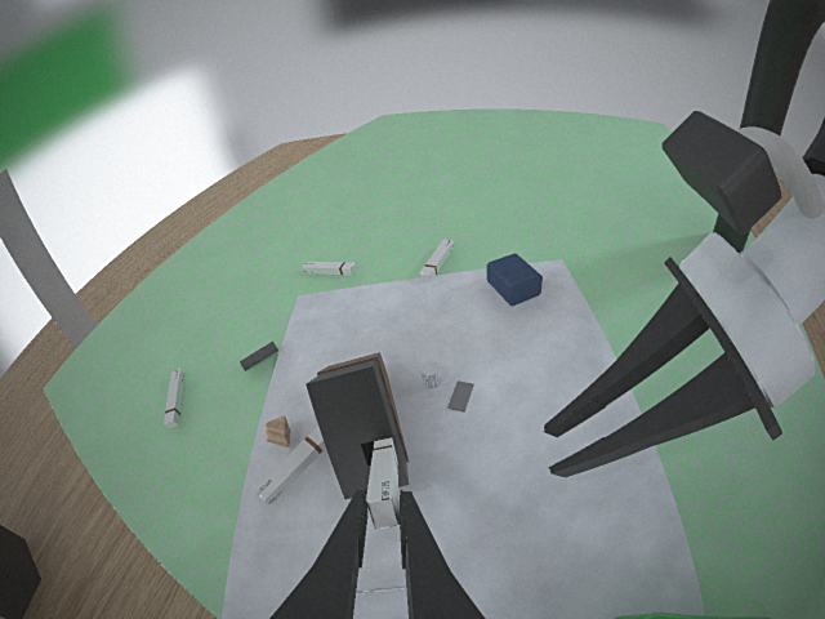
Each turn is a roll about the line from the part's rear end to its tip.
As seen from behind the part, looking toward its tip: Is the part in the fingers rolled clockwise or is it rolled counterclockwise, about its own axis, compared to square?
Counterclockwise
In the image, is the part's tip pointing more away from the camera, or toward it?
Away
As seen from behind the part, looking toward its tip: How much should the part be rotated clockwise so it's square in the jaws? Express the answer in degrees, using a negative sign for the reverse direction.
14
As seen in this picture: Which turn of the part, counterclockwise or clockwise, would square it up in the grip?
Clockwise
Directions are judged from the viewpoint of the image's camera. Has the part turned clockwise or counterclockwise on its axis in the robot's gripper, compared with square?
Counterclockwise
